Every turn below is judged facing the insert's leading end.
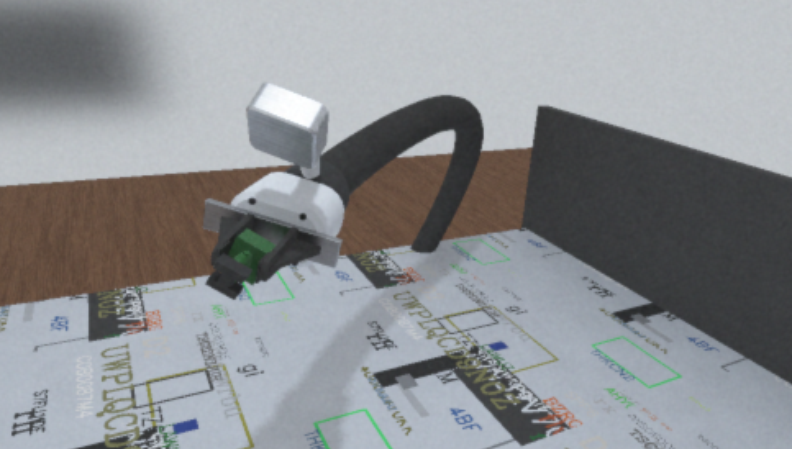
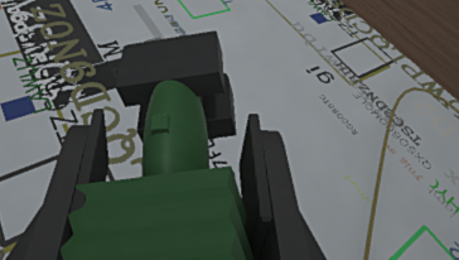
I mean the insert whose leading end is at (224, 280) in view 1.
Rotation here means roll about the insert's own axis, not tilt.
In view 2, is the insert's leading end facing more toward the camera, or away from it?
away
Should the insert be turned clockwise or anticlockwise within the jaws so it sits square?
anticlockwise
